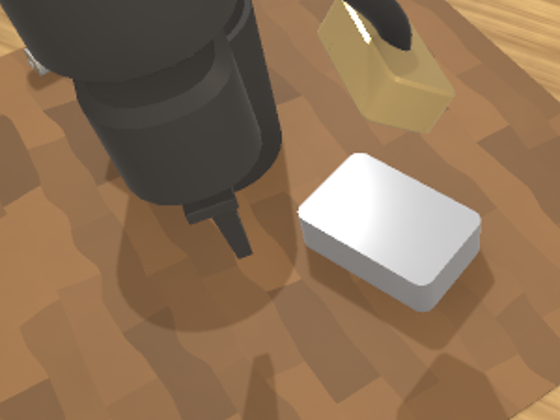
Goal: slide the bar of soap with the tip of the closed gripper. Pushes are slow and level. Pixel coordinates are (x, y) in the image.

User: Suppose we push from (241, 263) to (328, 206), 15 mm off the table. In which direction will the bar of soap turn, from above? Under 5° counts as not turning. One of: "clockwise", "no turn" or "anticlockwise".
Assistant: clockwise
